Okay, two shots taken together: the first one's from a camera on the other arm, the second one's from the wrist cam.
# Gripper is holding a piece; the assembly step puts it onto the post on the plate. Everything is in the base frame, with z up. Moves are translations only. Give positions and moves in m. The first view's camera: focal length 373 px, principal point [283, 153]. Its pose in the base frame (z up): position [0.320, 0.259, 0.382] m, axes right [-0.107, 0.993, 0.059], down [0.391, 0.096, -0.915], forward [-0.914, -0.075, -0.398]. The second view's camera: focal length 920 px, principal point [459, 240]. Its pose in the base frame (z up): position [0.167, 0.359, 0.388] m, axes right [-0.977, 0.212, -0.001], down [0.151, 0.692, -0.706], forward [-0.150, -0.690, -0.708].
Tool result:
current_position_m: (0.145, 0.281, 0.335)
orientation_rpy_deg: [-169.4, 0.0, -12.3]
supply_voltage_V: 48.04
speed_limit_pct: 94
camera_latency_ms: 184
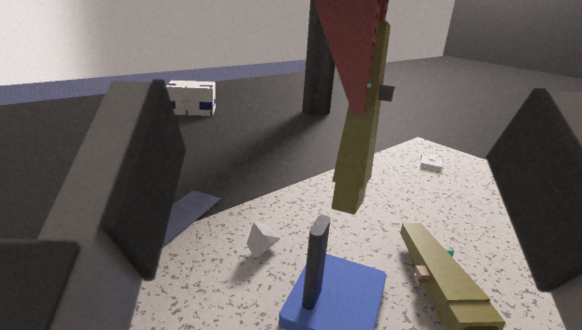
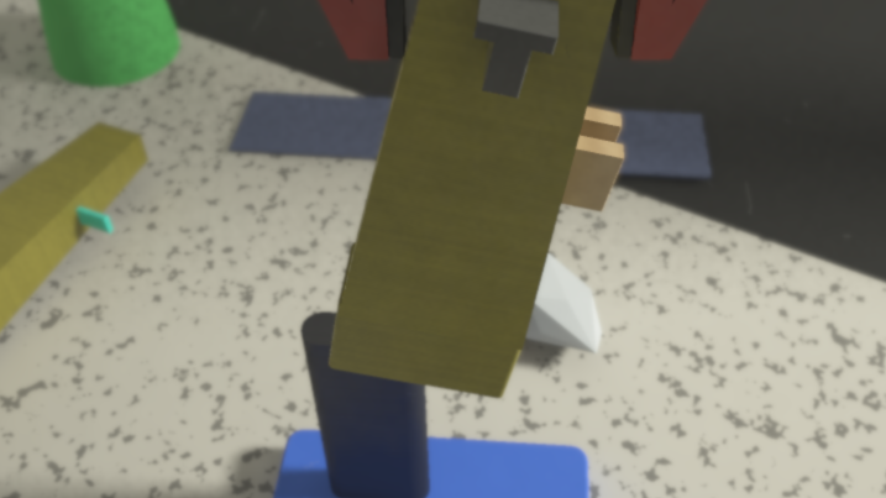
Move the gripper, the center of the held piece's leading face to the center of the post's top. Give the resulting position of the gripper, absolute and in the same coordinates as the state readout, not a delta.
(0.152, 0.268, 0.326)

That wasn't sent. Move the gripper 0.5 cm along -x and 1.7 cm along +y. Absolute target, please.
(0.140, 0.298, 0.335)

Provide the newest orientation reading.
[-169.4, 0.0, -12.3]
